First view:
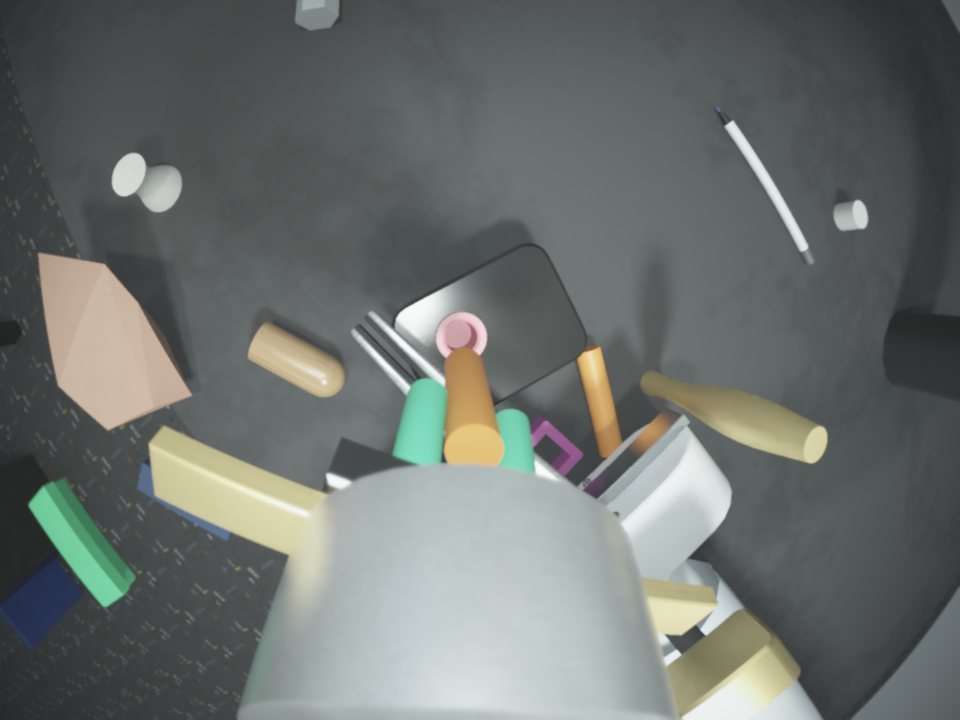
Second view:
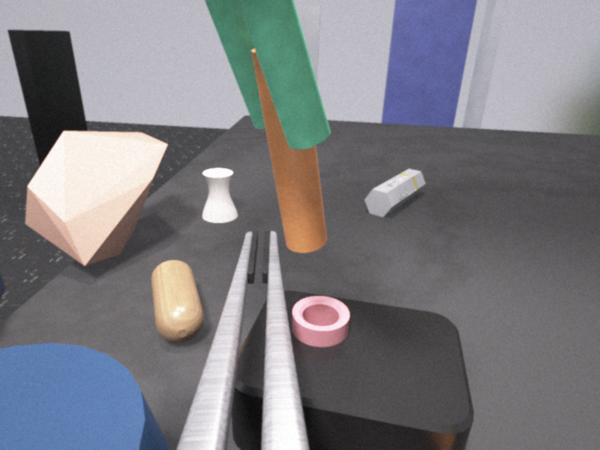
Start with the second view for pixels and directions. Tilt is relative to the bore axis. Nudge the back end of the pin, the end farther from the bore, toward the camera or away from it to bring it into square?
Away from it

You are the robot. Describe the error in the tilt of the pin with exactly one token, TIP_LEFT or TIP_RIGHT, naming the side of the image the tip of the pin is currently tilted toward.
TIP_RIGHT

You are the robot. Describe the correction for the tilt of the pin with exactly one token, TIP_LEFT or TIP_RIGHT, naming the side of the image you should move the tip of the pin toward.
TIP_LEFT

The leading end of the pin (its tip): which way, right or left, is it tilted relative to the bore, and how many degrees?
Right, 9.2°

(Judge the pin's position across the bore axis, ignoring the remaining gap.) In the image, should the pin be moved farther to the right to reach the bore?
Yes

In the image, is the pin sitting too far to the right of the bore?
No

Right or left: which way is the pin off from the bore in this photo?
It's off to the left.

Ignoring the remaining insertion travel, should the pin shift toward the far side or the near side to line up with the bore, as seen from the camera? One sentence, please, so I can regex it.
It should shift toward the far side.
